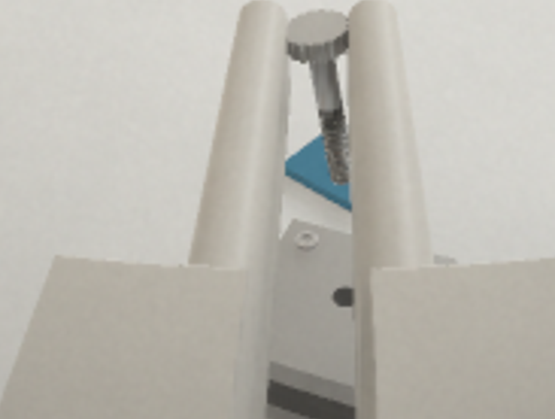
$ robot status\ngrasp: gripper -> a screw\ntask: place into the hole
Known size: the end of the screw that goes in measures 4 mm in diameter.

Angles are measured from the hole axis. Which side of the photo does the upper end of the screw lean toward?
The left.
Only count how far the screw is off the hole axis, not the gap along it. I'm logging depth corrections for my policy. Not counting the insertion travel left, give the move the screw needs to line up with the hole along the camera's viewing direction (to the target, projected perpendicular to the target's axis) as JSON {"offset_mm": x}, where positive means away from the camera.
{"offset_mm": 3.0}
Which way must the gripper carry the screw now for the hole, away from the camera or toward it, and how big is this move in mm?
Away from the camera, 3.0 mm.
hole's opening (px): (345, 297)
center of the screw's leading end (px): (342, 177)
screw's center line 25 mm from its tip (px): (319, 49)
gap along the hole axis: 36.0 mm
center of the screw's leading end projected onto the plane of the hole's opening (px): (341, 309)
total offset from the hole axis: 3.1 mm
